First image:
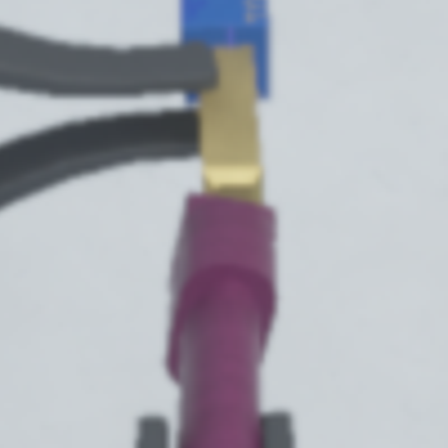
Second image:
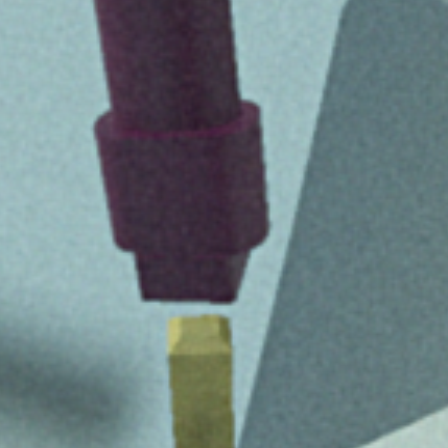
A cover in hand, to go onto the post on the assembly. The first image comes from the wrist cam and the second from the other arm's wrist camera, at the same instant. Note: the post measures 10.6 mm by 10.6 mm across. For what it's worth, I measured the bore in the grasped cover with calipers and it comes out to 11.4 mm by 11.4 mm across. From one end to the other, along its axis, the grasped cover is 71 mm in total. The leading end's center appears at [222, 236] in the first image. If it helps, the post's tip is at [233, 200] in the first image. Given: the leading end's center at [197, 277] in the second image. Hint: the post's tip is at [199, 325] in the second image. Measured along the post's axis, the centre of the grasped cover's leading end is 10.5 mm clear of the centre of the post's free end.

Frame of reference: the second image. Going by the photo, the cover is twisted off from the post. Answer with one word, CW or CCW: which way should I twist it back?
CCW
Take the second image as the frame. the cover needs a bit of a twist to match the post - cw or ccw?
ccw
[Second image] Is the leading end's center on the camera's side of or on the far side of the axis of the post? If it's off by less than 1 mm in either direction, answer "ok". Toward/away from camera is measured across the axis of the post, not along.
camera's side
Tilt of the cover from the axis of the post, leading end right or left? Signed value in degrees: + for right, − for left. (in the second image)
4
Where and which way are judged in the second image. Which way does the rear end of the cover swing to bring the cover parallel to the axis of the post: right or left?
right
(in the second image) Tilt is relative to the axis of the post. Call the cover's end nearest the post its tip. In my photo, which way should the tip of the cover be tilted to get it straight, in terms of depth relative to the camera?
Toward the camera
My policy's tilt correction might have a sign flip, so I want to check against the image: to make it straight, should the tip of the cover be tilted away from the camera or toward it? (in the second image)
The tip should be tilted toward the camera.
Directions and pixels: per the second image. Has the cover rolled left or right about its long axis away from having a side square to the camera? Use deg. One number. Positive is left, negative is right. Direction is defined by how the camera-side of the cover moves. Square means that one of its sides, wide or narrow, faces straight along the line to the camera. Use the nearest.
16
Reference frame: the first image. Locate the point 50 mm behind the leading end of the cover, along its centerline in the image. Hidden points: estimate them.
[218, 432]
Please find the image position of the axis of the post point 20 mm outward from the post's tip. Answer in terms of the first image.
[236, 270]
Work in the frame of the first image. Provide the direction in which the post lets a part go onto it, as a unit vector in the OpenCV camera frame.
[0.02, -0.47, 0.88]
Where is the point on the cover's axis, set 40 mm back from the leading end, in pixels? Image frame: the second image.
[165, 34]
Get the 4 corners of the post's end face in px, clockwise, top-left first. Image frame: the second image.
[179, 315], [218, 314], [220, 336], [179, 337]
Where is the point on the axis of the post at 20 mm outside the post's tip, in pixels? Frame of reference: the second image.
[194, 218]
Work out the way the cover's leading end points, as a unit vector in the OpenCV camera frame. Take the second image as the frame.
[0.12, 0.86, 0.50]
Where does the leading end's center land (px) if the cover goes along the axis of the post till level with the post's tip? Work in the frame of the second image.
[199, 332]
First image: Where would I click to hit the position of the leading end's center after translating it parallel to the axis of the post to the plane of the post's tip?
[221, 200]
